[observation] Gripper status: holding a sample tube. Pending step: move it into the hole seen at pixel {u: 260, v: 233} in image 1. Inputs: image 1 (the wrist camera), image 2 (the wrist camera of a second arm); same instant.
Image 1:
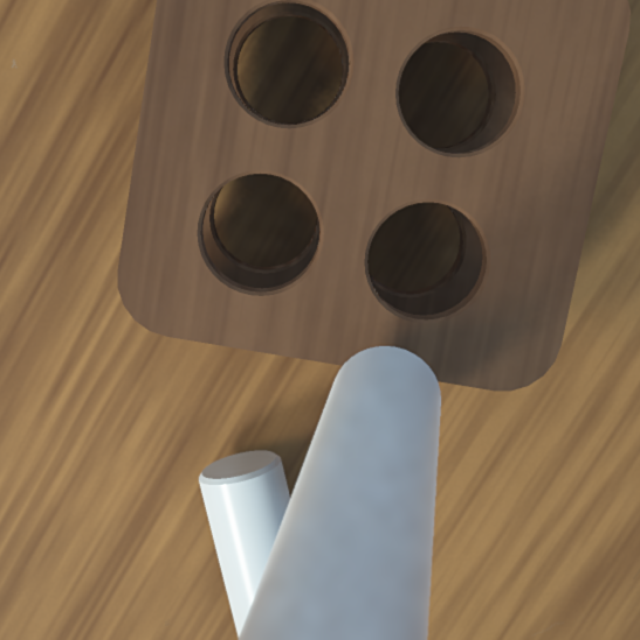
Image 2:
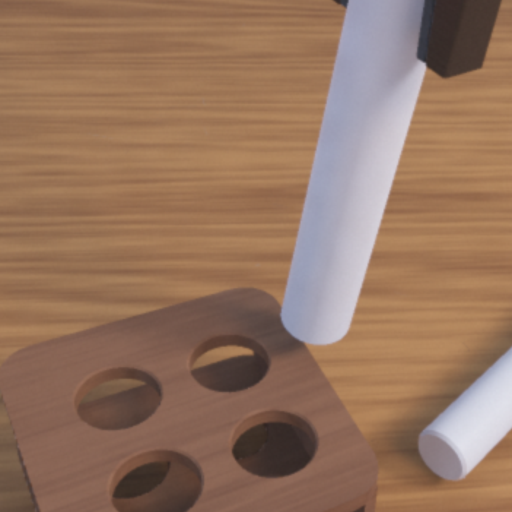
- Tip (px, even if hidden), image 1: (386,396)
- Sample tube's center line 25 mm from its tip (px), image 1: (375,449)
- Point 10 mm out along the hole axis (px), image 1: (258,240)
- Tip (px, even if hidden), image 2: (315,320)
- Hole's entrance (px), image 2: (273,441)
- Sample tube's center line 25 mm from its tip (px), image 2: (332,253)
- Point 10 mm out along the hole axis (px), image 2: (274,414)
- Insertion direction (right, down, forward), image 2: [-0.11, 0.74, 0.66]
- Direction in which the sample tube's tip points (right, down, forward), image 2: [-0.24, 0.67, 0.70]
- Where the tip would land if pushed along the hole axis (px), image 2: (313,345)
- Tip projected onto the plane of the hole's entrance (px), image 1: (382,382)

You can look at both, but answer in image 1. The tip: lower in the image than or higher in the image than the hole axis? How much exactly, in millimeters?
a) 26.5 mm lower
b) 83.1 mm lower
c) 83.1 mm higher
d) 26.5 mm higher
a

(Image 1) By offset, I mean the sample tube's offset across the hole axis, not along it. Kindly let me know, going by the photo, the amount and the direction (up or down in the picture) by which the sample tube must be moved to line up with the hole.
Up, 26.5 mm

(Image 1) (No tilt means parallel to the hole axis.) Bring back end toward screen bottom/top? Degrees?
Toward screen top, 4°

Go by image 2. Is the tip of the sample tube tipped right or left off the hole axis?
Left

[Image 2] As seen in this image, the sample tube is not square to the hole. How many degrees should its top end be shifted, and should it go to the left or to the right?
8 degrees, to the left
